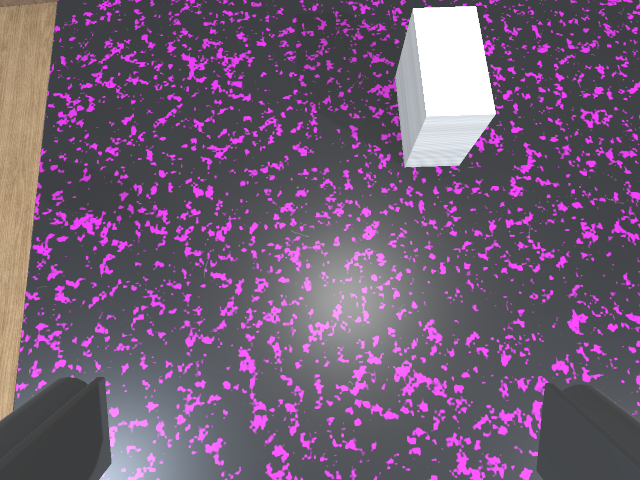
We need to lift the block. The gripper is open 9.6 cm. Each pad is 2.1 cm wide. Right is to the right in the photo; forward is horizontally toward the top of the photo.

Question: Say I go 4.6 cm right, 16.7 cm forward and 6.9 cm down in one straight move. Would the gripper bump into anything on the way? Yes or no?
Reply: No
